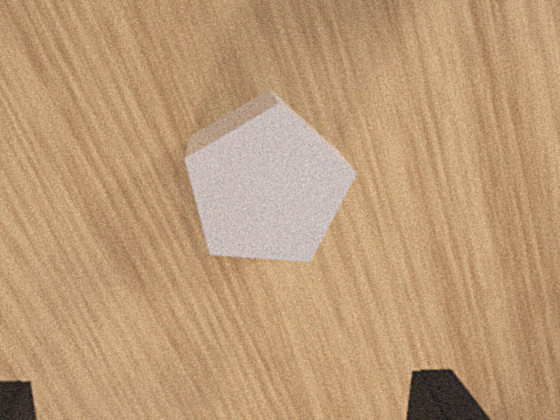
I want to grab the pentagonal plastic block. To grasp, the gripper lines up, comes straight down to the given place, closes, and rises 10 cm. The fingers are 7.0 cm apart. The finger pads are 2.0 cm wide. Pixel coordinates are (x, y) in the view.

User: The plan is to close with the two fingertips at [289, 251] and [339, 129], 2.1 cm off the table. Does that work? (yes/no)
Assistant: yes
